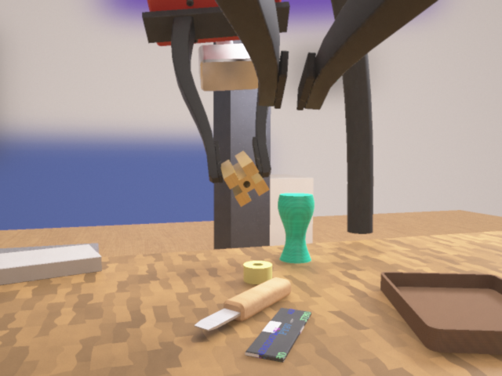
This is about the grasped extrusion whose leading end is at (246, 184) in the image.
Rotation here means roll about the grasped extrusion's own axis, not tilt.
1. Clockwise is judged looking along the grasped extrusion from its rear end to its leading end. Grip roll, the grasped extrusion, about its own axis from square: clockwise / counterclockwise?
Clockwise
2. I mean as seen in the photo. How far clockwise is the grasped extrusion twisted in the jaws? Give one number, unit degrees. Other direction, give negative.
-25
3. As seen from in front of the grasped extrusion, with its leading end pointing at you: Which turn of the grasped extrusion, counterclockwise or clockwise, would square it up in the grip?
Clockwise
